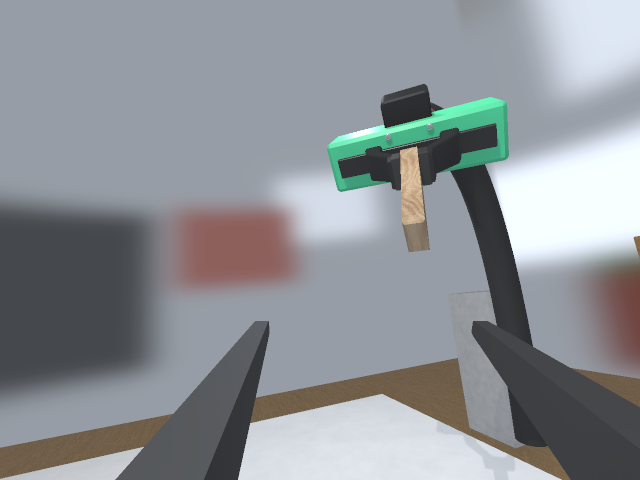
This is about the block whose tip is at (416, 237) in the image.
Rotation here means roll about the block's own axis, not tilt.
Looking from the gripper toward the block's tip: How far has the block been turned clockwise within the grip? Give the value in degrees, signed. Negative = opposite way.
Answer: 0.0
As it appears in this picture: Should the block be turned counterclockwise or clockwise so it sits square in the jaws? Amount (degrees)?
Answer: 0.0°
